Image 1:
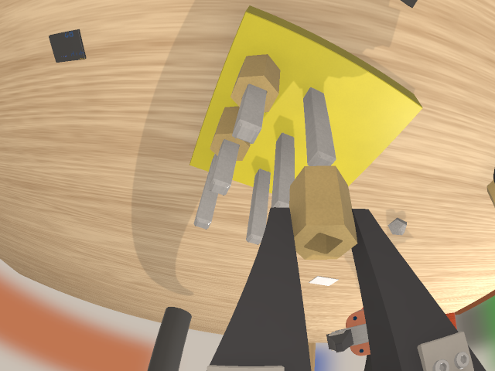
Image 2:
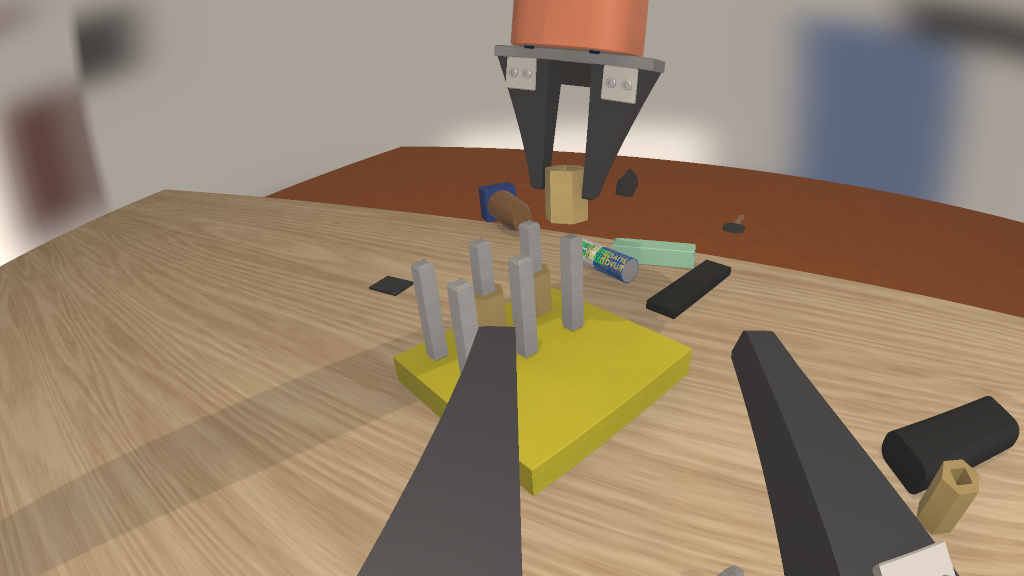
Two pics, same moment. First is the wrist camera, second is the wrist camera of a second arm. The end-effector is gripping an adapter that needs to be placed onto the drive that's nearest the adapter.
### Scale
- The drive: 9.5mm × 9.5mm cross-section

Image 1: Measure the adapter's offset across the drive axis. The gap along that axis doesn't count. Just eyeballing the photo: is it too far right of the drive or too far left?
It's too far left.
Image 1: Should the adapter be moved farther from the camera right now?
No
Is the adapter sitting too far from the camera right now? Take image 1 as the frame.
Yes
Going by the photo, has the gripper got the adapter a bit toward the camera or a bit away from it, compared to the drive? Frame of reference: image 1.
A bit away from the camera, 1 mm.
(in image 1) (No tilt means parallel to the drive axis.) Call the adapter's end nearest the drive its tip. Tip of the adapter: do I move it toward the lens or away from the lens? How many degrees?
Toward the lens, 5°
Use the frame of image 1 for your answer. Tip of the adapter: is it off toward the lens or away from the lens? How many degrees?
Away from the lens, 5°
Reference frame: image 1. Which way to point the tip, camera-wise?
Toward the camera.
